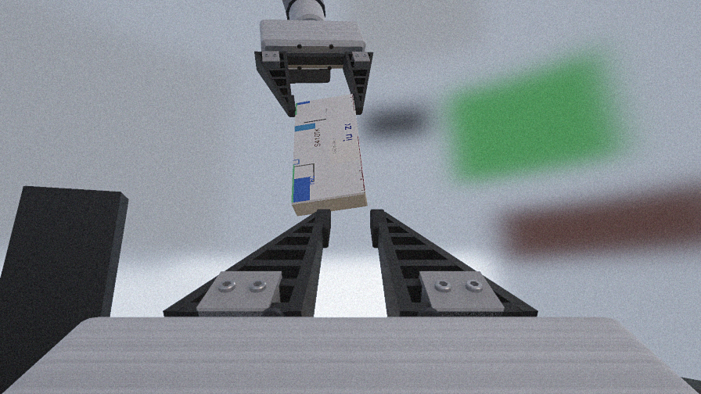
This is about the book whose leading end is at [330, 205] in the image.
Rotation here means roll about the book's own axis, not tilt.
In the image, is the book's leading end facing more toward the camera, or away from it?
Toward
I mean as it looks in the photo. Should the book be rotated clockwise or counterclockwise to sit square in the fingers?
Clockwise
